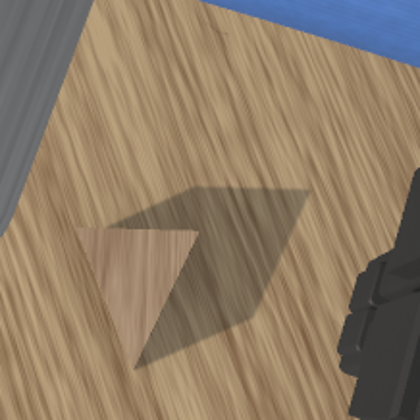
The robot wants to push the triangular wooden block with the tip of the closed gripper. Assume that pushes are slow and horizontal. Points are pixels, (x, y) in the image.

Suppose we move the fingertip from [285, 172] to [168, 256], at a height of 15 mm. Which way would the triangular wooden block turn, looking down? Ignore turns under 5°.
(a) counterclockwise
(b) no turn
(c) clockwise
b
